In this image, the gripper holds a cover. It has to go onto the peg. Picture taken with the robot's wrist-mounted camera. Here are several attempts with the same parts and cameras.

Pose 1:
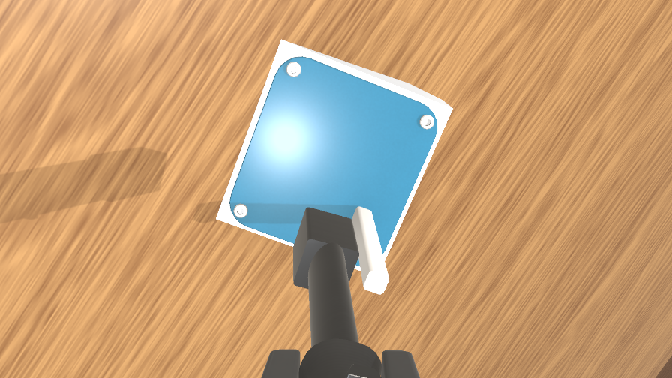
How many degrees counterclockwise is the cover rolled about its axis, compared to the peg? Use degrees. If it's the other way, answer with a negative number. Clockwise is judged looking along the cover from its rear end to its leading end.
+4

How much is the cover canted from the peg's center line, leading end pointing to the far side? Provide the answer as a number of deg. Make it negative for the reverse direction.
-5

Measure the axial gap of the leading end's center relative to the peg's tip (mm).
8 mm

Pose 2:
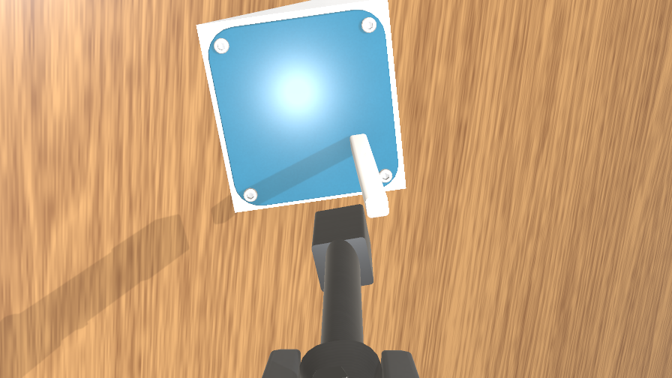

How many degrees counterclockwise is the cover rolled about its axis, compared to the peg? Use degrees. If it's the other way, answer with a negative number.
+4

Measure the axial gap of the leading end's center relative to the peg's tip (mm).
12 mm

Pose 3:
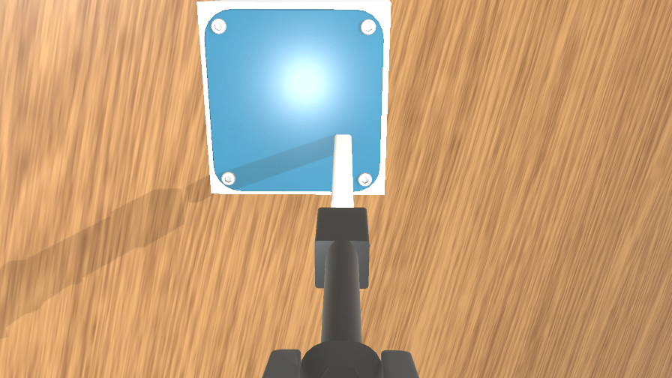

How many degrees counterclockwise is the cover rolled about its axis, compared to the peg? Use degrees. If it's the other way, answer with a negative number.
0

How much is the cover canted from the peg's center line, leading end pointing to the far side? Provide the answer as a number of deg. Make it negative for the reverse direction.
0

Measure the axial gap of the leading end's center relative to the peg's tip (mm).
11 mm

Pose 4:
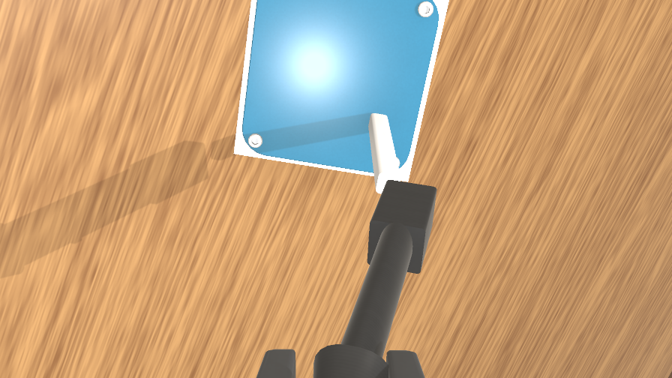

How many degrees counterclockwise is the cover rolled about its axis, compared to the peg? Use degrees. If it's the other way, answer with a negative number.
+7

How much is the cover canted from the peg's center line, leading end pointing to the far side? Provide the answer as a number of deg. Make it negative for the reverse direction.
-5

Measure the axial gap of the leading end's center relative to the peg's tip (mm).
13 mm

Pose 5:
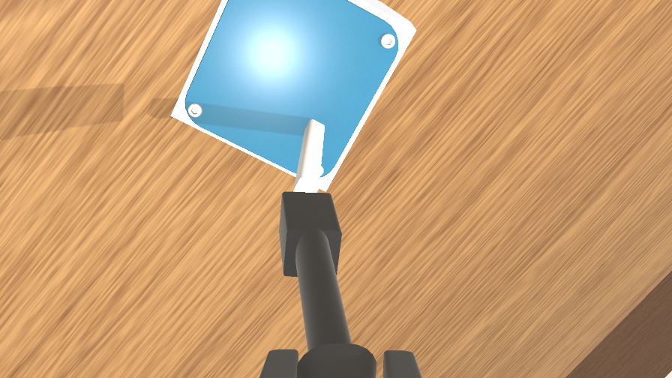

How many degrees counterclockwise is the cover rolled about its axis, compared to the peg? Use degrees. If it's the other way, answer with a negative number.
+22

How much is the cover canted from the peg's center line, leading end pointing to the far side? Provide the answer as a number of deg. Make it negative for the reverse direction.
-3

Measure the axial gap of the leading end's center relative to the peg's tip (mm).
21 mm

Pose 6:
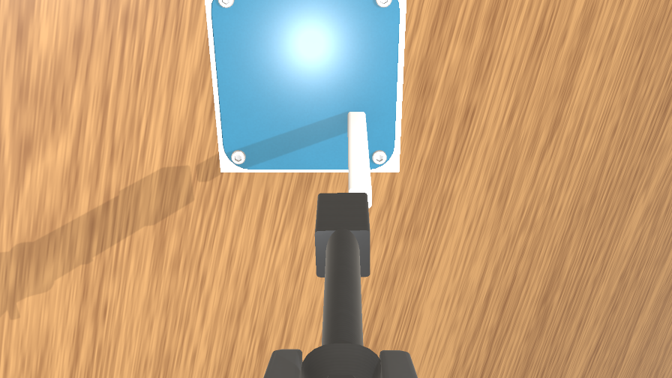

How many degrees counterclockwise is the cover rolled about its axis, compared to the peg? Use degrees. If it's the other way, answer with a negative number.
+1

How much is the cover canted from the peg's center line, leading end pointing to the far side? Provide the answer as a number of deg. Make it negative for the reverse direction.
0

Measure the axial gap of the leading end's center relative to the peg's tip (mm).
6 mm

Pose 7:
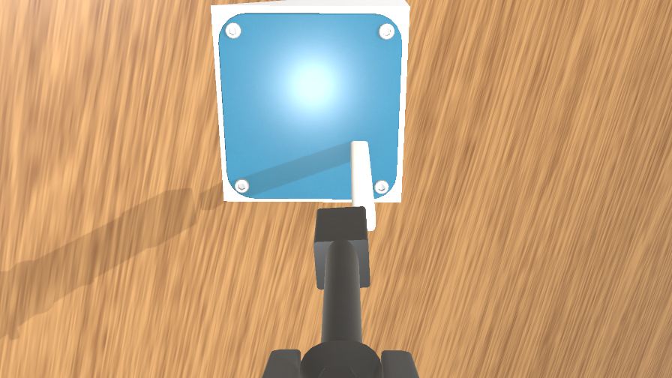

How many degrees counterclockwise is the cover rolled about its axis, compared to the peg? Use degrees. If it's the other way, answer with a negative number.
+4

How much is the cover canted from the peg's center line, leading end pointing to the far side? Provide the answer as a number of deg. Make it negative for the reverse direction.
0

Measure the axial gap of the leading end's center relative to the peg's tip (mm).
5 mm

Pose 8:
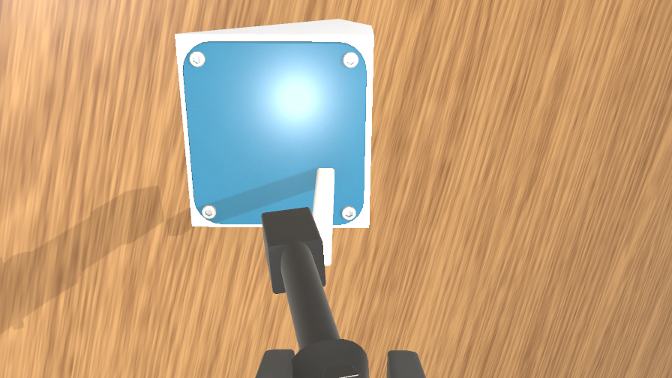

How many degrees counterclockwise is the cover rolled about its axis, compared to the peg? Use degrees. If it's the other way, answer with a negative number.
+4

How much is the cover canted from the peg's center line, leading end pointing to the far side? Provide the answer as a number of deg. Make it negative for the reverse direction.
+2

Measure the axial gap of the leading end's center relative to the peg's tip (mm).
2 mm
